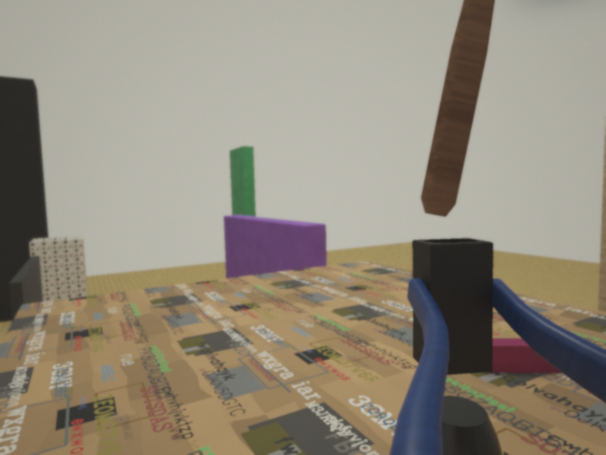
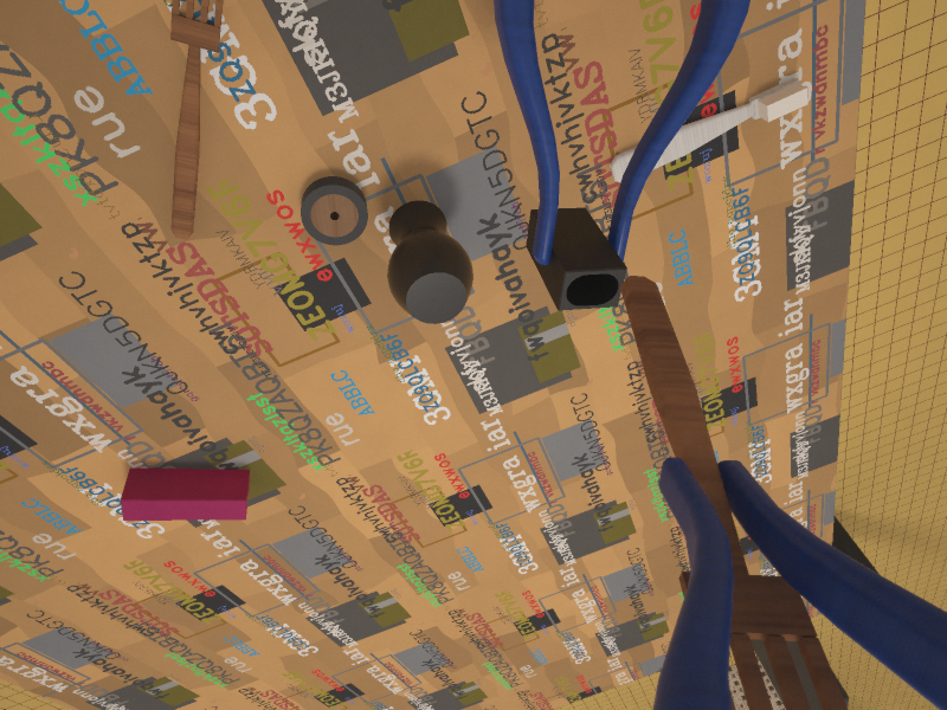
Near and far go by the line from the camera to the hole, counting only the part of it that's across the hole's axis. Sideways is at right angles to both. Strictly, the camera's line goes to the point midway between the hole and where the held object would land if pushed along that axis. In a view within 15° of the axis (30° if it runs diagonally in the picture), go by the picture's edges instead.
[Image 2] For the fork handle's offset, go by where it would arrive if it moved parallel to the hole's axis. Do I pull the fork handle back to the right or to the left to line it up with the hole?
left
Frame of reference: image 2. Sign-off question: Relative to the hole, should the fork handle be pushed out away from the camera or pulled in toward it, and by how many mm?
Out away from the camera, 1.4 mm
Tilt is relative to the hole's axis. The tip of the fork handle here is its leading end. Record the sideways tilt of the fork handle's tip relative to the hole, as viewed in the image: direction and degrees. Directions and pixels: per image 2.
Right, 9.2°
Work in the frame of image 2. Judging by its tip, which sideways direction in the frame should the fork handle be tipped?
Left
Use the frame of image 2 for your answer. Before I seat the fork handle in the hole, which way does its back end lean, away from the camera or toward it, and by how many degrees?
Toward the camera, by 7.7 degrees.
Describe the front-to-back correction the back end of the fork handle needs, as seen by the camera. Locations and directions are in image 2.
Leaning away from the camera
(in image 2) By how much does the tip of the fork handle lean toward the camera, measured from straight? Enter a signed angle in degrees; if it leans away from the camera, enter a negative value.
-7.7°
